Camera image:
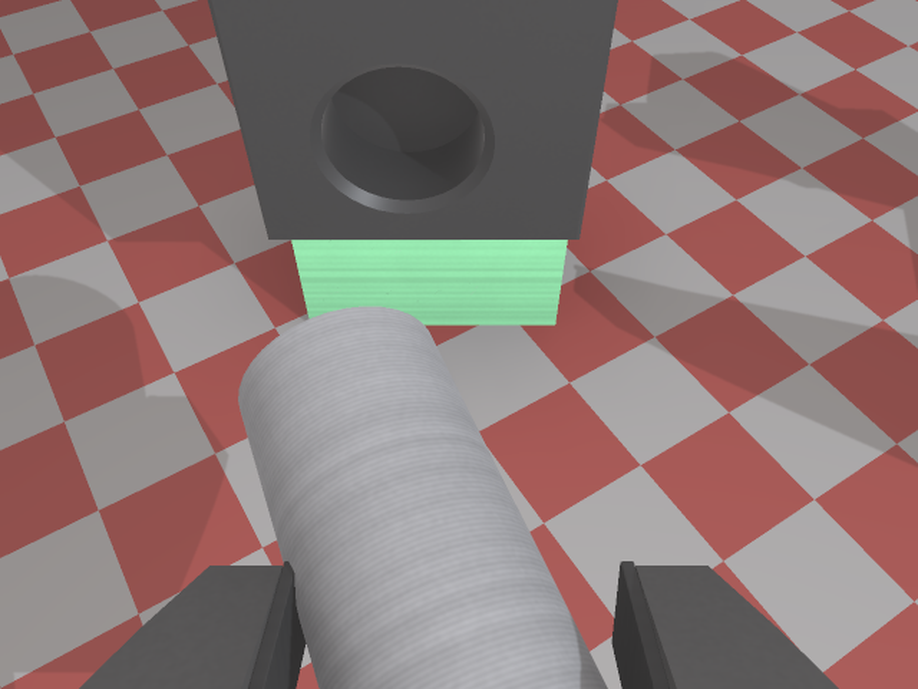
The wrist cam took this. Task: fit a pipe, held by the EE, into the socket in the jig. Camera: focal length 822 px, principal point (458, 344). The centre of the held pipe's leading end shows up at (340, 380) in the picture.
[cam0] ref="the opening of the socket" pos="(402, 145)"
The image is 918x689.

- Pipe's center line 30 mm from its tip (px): (425, 596)
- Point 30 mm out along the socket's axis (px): (393, 284)
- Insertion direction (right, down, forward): [0.00, -0.79, 0.62]
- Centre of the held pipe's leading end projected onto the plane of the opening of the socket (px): (366, 139)

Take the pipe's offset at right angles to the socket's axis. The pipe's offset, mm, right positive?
-5.8 mm

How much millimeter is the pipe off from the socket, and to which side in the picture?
5.8 mm to the left

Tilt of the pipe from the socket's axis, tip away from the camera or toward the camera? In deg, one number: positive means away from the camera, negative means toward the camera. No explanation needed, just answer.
5

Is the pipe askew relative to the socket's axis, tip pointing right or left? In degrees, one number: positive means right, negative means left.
-21

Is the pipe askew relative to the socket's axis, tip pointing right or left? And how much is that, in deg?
Left, 21°
